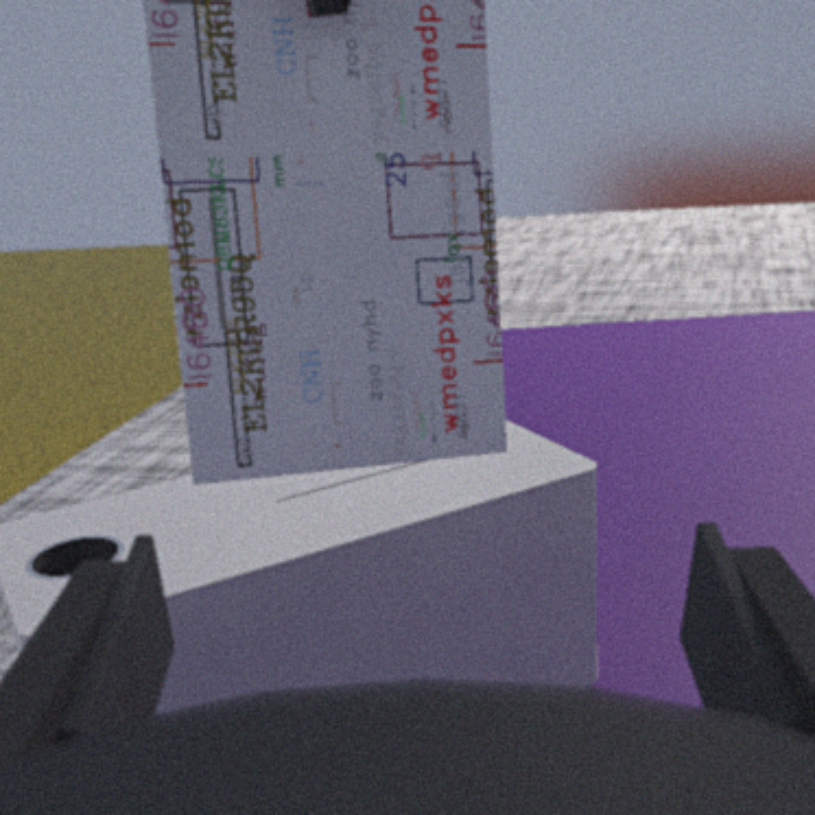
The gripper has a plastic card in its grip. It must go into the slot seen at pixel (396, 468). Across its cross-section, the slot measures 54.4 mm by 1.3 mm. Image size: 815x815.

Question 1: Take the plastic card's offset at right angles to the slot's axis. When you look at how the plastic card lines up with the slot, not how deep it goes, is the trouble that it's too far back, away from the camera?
No
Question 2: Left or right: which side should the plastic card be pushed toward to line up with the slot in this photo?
right
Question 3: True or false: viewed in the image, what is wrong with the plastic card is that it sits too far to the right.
False
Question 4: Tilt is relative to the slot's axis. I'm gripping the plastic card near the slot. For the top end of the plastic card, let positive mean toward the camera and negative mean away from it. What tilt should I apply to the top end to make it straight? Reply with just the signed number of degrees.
15
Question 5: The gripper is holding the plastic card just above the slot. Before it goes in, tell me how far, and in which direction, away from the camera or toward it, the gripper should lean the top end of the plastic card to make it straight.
15 degrees, toward the camera
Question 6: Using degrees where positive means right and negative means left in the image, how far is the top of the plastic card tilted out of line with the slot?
2°
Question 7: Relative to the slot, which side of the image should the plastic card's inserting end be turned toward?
Right
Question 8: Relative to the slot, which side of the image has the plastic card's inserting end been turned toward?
Left
